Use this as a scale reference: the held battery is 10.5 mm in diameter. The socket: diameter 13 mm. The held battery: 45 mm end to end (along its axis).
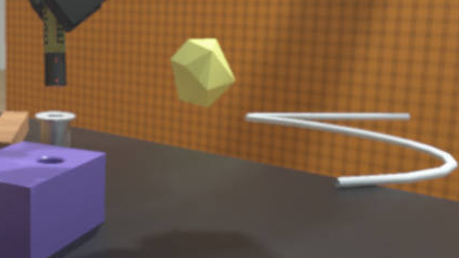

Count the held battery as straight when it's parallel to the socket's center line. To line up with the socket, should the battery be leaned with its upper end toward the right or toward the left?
Its upper end should be leaned toward the right.
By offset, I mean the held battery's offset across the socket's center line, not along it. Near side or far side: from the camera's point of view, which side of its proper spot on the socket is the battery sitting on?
Far side
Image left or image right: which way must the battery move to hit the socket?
Image left
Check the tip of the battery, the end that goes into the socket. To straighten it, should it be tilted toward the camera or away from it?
Away from it
